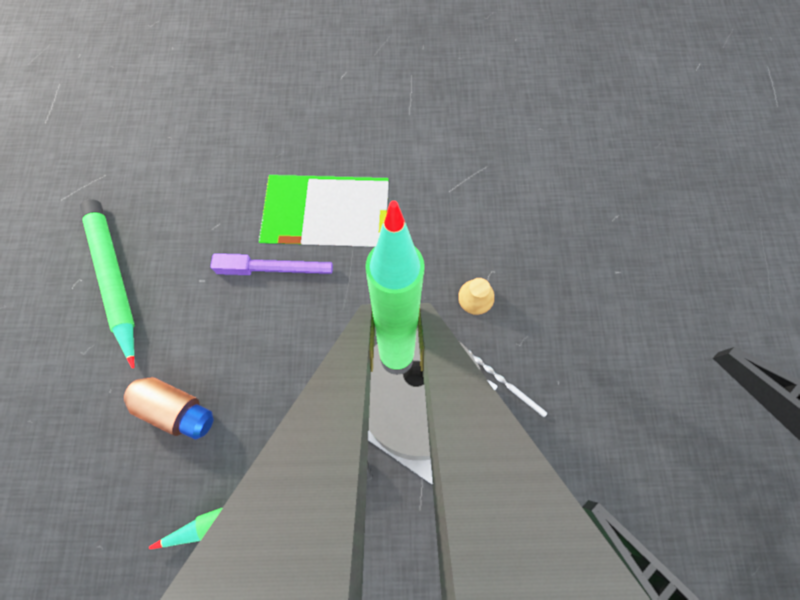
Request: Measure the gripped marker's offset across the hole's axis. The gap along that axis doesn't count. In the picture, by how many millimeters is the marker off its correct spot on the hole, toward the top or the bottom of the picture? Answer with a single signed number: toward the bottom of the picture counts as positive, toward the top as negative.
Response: +6 mm
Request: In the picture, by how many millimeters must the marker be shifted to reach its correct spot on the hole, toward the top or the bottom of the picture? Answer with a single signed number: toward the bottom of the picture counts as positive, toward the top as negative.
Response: -6 mm
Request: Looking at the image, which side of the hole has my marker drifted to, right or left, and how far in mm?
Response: Left, 9 mm
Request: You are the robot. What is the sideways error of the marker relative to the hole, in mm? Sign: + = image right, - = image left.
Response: -9 mm
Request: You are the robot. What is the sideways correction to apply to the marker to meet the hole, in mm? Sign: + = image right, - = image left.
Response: +9 mm
